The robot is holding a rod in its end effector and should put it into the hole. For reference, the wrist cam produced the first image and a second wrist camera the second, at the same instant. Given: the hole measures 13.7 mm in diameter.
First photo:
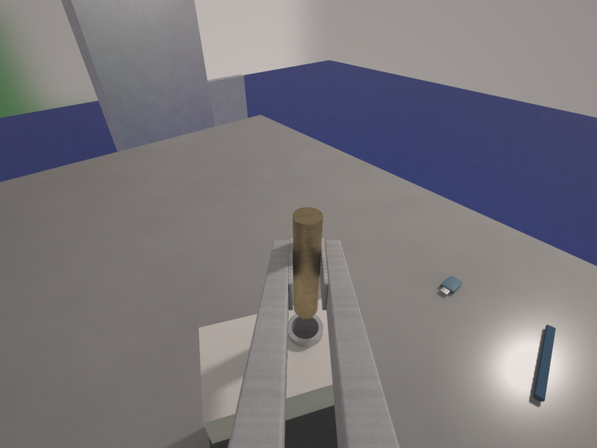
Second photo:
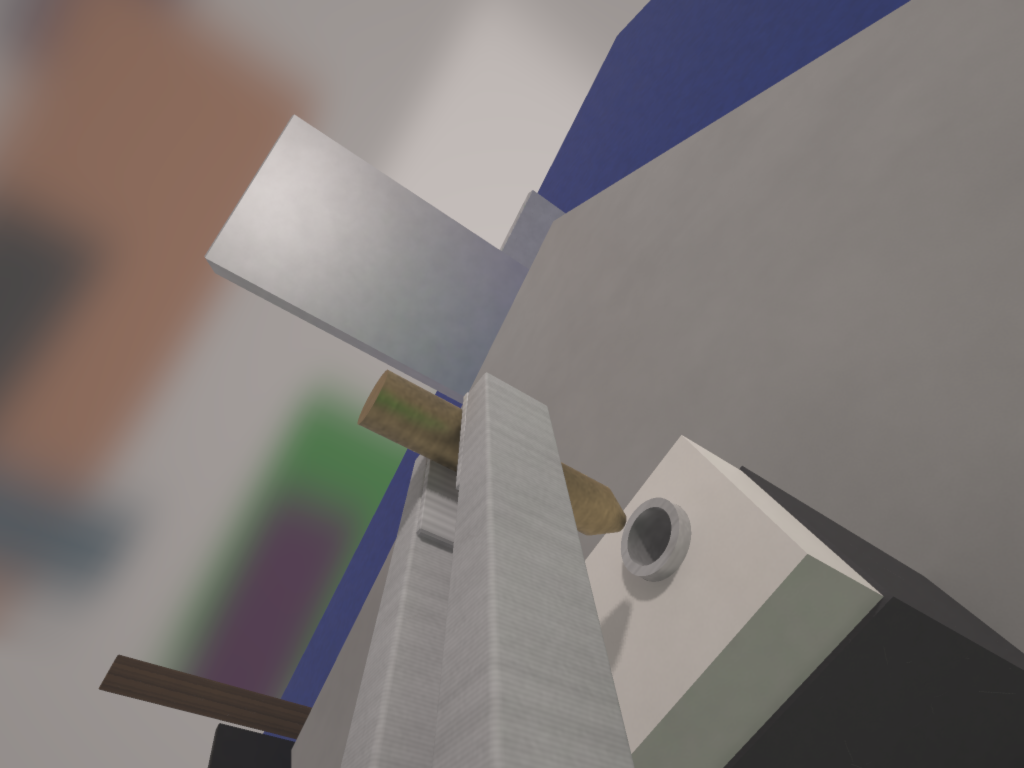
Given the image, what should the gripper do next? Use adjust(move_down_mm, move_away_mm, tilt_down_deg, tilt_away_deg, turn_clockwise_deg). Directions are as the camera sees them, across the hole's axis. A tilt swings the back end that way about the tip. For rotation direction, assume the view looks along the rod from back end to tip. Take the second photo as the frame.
adjust(-0.3, 0.4, 0, 0, 0)
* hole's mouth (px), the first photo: (305, 326)
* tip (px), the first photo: (305, 316)
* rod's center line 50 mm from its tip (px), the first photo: (307, 235)
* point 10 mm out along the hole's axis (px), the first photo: (305, 314)
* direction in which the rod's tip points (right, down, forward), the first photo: [0.00, 0.80, 0.60]
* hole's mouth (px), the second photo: (648, 535)
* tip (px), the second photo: (619, 522)
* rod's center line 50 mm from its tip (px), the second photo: (418, 420)
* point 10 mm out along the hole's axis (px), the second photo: (614, 518)
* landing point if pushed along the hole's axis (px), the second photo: (649, 537)
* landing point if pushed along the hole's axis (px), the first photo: (305, 327)
